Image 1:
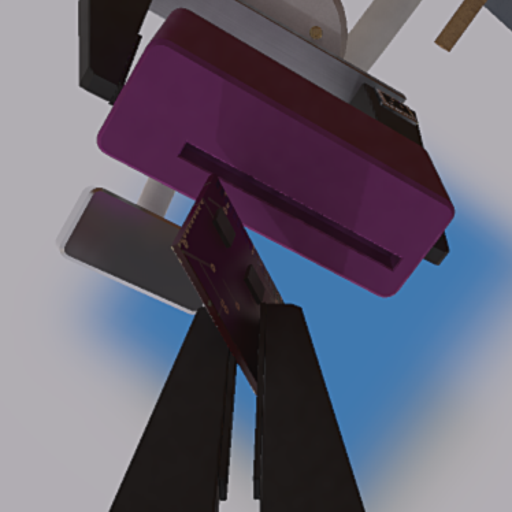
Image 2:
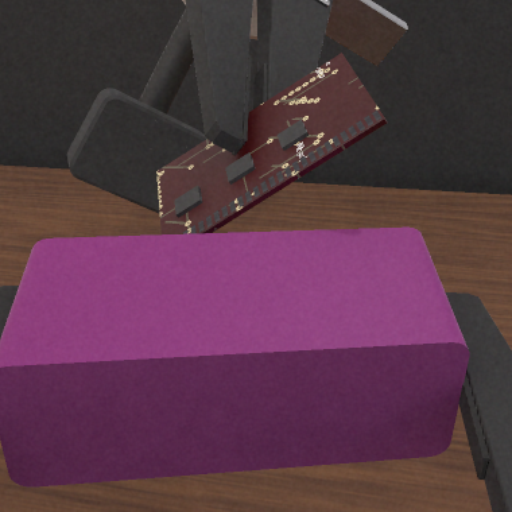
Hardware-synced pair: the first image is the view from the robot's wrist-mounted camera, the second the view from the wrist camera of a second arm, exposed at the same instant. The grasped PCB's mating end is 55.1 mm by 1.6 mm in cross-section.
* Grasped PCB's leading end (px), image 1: (268, 277)
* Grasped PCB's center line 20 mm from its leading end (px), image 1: (256, 326)
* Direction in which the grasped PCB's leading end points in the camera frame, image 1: [0.03, -0.31, 0.95]
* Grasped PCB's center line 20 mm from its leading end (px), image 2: (259, 143)
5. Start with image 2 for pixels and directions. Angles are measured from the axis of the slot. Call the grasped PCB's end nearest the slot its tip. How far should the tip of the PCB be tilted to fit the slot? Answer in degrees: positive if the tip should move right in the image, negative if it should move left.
-6.2°
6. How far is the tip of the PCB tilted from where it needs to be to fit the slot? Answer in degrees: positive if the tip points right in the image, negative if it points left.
+6.2°
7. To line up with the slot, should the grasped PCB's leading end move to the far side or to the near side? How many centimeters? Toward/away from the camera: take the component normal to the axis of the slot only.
1.5 cm to the far side
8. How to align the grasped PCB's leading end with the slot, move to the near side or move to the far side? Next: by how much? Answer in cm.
1.5 cm to the far side
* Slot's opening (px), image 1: (294, 209)
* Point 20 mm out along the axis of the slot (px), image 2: (259, 213)
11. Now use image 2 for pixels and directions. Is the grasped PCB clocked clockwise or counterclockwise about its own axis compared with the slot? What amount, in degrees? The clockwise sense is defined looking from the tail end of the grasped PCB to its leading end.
33.2° clockwise
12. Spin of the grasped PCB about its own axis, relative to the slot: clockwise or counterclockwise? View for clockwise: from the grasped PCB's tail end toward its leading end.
Clockwise
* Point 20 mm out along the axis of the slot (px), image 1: (295, 253)
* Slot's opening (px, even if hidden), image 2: (263, 267)
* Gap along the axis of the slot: 0.6 cm
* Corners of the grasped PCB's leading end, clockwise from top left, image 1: (210, 178), (217, 175), (320, 369), (314, 371)
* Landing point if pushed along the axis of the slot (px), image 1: (268, 264)
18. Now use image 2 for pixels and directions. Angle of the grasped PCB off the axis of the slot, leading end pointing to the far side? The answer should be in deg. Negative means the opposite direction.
0.7
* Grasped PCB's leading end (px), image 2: (274, 190)
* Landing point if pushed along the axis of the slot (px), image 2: (276, 207)
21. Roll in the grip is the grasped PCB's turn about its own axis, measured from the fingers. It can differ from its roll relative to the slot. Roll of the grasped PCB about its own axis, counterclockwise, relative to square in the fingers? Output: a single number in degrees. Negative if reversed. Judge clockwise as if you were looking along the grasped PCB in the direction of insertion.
25.7
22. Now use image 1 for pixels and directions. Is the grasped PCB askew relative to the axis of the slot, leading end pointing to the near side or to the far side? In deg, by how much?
3.1° to the far side
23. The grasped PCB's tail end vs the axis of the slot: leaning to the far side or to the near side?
Near side
